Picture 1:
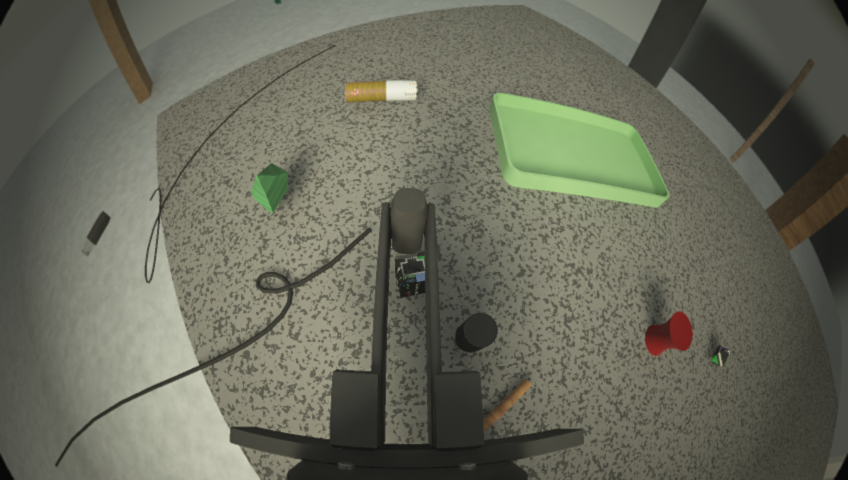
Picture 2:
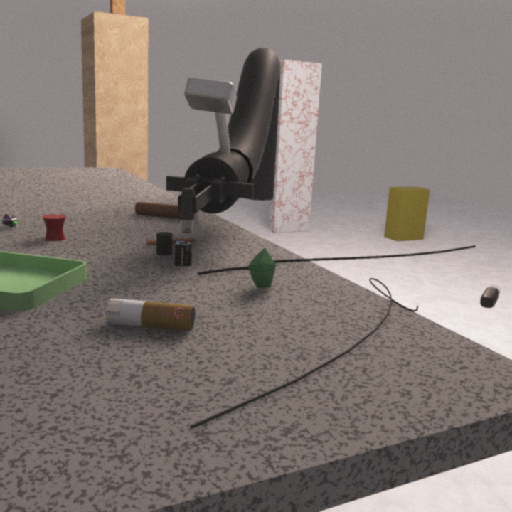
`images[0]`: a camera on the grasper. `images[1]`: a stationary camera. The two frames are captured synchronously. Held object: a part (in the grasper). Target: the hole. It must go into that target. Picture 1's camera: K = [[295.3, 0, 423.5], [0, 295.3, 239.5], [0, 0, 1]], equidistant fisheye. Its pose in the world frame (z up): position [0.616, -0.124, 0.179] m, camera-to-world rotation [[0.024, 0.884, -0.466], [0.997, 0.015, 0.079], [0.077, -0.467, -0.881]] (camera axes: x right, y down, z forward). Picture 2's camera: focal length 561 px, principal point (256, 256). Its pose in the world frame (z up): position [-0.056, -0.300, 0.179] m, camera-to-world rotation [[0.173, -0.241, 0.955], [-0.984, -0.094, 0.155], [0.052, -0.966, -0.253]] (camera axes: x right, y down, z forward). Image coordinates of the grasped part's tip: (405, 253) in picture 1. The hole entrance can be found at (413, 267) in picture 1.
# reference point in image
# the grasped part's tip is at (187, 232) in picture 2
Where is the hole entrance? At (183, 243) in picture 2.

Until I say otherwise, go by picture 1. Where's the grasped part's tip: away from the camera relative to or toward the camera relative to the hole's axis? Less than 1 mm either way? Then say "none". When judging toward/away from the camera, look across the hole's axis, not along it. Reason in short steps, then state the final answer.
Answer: Picture 1: lower end at (405, 253), hole at (413, 267)
Picture 2: lower end at (187, 232), hole at (183, 243)
Let g be the gap along the axis, d the offset away from picture 1's camera, and s the offset to the right in picture 1
s ≈ -4.8 mm
In picture 1 it looks 6.7 mm out along the axis: 0.39 g + 0.92 d + 0.03 s = 6.7
In picture 2 it looks 12.6 mm out along the axis: 0.97 g - 0.22 d + 0.09 s = 12.6
Solving: g = 13.8 mm, d = 1.6 mm
Final answer: away
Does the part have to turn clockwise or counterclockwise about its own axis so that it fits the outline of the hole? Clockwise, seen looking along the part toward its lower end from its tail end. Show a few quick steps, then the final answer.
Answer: Across its lower end, its midline runs from (394, 253) to (416, 254)
Matched to the hole, that would run from (395, 255) to (416, 251)
So it's rolled about 13° clockwise
Final answer: counterclockwise
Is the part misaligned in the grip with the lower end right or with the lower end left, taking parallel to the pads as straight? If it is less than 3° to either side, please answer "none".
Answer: none
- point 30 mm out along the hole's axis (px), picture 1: (416, 243)
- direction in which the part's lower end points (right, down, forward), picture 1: [-0.08, 0.44, 0.89]
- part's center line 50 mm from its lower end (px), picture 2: (188, 188)
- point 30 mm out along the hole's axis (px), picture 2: (184, 217)
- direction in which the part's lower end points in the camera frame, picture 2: [-0.05, 0.97, 0.22]
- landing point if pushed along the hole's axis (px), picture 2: (187, 243)
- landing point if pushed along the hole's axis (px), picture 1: (405, 263)
